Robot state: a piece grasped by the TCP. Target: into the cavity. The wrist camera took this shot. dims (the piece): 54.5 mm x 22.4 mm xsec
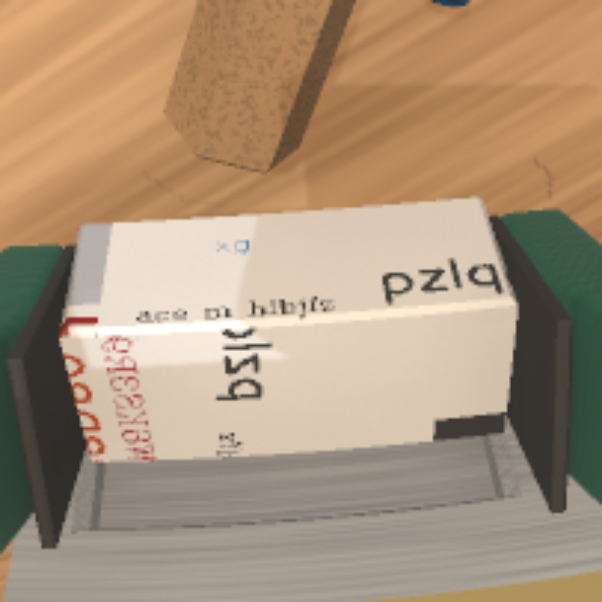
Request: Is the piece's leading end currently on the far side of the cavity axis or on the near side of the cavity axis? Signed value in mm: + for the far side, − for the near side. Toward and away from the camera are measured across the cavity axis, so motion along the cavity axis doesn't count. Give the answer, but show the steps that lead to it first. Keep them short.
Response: Leading end at (294, 396), cavity at (291, 442)
Gap along the axis ≈ 8.2 mm
Pushed straight in, it lands at (298, 435)
Its miss has a component of 6.7 px to the far side
Scale that way ≈ 5.07 px/mm
Offset = 6.7 / 5.07 = 1.3 mm
Final answer: +1.3
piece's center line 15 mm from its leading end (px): (288, 317)
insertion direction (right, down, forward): [0.07, 0.89, 0.45]
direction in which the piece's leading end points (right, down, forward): [0.05, 0.89, 0.45]
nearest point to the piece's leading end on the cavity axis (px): (287, 404)
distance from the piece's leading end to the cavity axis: 1.7 mm
